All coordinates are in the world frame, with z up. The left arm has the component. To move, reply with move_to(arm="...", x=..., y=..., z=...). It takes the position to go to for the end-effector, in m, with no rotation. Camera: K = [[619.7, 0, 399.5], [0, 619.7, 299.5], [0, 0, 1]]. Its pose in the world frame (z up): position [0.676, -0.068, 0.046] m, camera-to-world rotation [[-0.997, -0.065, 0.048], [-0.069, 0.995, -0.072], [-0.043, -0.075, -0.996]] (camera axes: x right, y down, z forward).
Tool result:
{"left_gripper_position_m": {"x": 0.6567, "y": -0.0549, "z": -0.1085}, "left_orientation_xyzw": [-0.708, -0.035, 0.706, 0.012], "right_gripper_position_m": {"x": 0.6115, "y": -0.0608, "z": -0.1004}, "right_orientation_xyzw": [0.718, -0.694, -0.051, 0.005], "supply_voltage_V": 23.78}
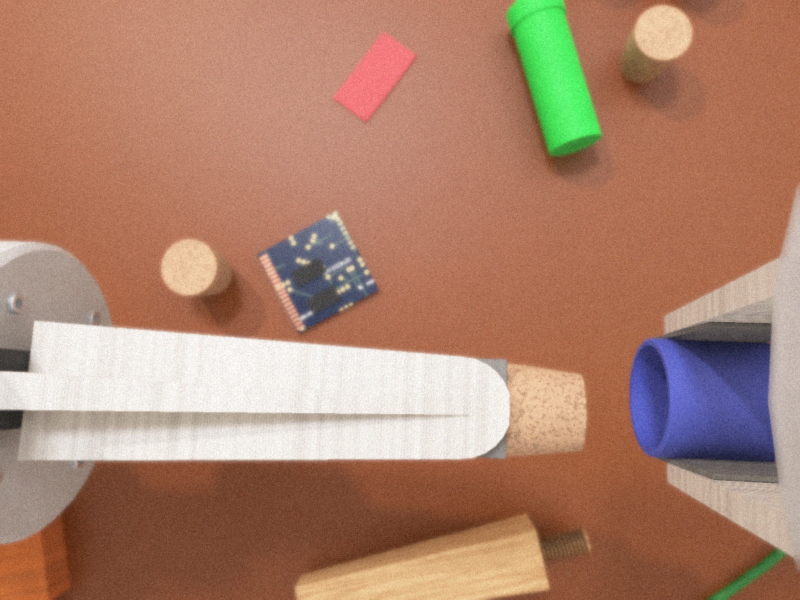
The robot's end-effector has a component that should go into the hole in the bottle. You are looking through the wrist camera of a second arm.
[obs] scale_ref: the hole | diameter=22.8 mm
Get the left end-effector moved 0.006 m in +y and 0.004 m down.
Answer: move_to(arm="left", x=0.6567, y=-0.0489, z=-0.1125)
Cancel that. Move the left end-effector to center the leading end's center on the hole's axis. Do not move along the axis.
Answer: move_to(arm="left", x=0.6568, y=-0.0600, z=-0.0957)
